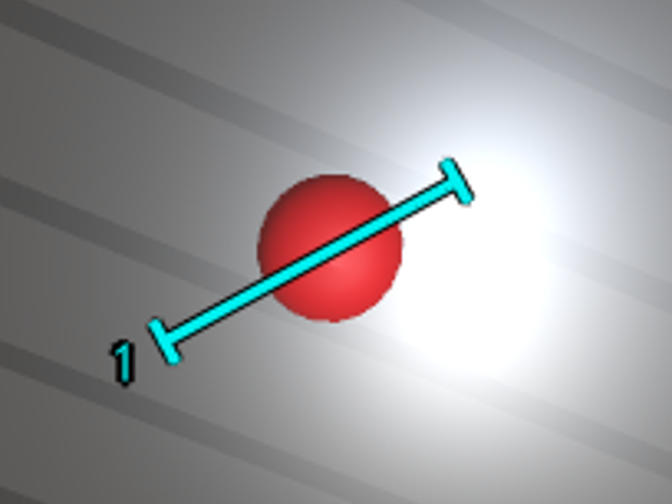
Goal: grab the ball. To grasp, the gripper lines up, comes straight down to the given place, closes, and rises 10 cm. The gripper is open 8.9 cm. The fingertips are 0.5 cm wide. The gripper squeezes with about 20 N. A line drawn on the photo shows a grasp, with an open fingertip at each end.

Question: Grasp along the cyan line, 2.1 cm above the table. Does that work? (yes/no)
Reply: yes
